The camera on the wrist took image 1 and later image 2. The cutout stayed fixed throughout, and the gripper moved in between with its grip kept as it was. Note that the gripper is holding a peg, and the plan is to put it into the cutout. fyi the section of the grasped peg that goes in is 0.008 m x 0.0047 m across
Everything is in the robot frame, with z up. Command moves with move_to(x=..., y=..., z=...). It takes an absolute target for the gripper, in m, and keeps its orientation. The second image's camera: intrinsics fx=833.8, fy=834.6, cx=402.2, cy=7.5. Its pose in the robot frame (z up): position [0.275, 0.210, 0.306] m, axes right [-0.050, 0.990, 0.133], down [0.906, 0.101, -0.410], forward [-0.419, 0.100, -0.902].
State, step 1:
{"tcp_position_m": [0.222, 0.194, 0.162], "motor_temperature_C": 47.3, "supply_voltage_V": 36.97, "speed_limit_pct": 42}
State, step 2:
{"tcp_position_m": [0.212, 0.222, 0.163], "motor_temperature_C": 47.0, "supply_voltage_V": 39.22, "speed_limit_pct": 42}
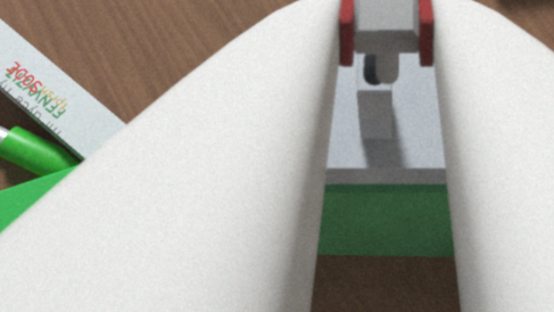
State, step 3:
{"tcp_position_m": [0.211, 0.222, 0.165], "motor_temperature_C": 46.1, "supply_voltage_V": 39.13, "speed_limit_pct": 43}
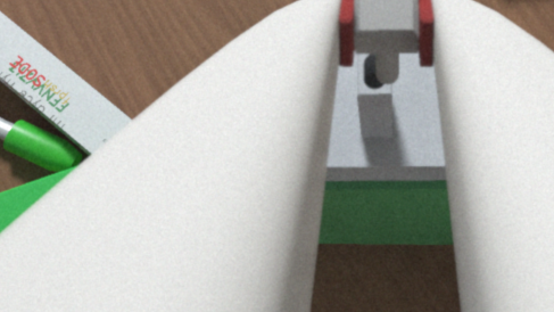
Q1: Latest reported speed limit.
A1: 43%

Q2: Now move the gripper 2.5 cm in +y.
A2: move_to(x=0.211, y=0.247, z=0.165)
